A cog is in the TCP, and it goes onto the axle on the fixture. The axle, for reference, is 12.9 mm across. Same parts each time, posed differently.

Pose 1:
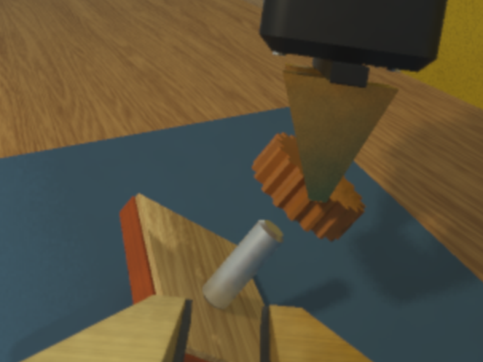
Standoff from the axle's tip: 14.6 mm

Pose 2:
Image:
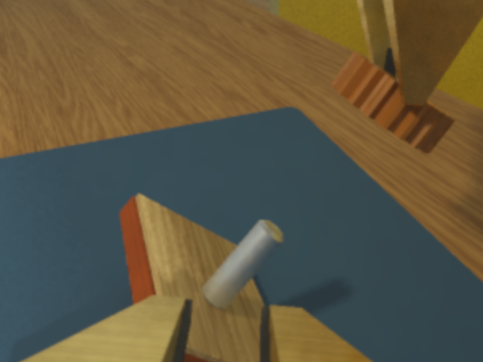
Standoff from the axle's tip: 60.8 mm

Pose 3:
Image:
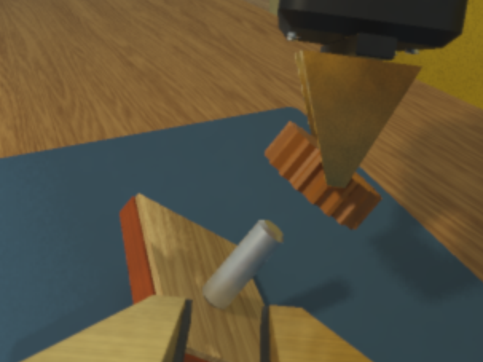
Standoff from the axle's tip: 22.3 mm

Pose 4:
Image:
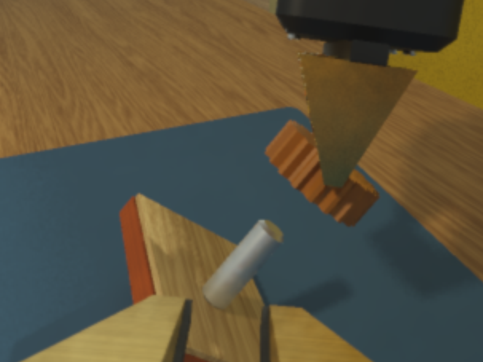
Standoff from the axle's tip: 22.3 mm

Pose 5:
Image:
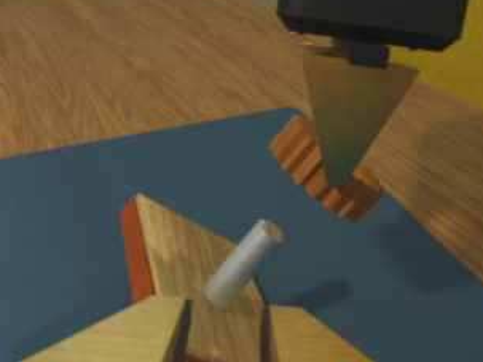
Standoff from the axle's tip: 25.1 mm

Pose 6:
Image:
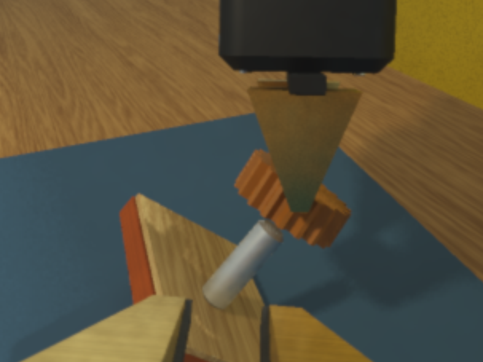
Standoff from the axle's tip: 6.7 mm

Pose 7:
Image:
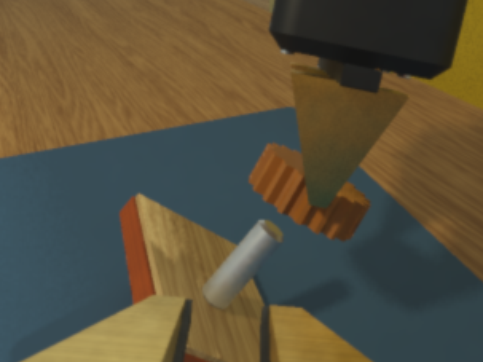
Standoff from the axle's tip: 14.3 mm

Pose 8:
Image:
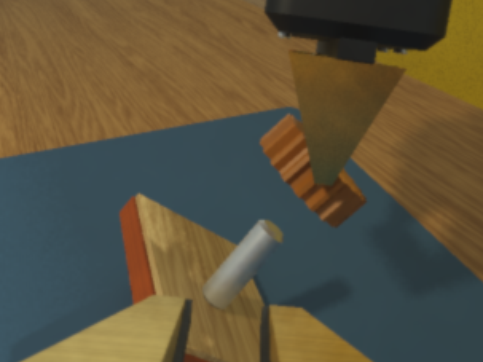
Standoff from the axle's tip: 20.8 mm
